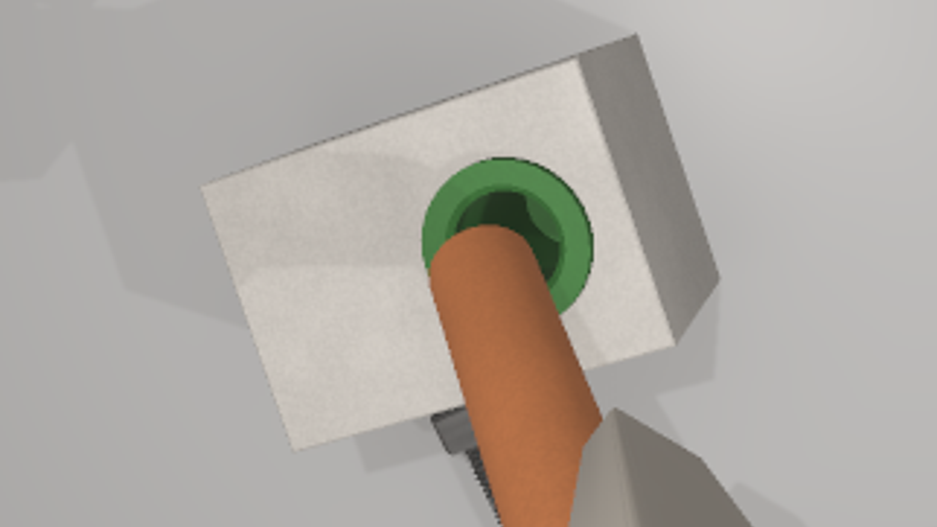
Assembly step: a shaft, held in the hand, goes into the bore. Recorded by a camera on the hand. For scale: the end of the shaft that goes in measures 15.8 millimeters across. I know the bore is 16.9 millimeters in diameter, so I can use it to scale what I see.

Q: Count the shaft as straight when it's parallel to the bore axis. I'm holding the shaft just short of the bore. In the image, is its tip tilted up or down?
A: Up

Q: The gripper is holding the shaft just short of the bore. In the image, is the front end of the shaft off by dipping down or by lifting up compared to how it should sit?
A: up

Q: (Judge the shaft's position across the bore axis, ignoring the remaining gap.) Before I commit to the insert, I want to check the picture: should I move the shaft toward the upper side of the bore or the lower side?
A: Move it toward the upper side in the picture.

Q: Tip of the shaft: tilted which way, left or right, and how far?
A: 27° to the left

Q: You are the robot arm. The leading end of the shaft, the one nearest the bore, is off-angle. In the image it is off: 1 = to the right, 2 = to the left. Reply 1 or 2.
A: 2

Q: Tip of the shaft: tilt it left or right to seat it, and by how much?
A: Right by 27°
